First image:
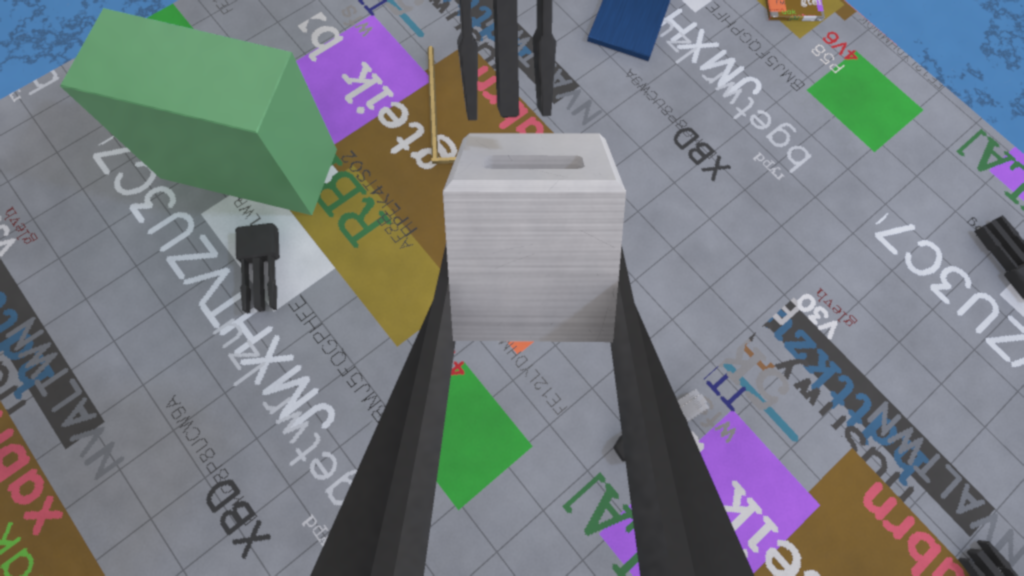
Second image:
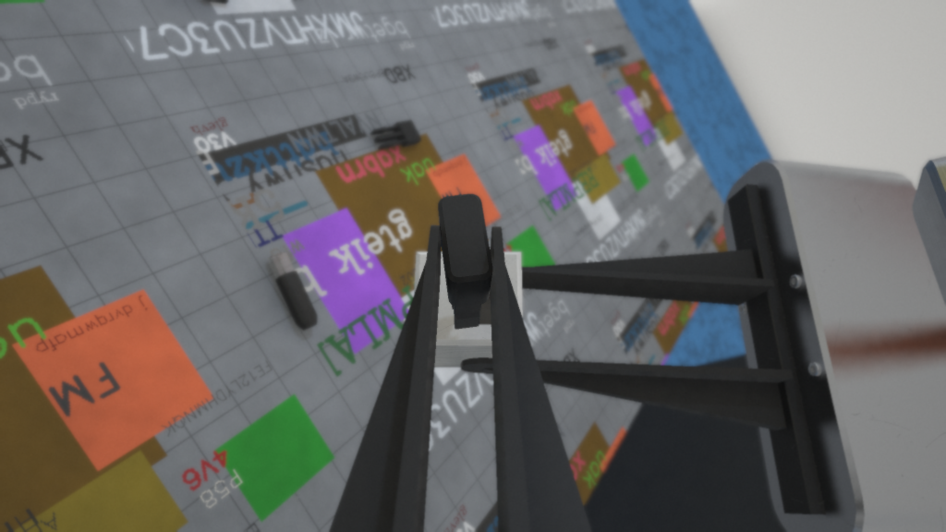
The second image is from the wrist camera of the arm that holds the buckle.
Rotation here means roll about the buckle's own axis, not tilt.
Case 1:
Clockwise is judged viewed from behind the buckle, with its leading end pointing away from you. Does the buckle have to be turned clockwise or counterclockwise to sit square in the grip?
Clockwise

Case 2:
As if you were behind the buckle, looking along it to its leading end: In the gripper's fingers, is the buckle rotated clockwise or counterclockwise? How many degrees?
Counterclockwise, 9°

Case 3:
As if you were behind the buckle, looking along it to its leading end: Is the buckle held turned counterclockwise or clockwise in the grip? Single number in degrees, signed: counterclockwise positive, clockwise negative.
9
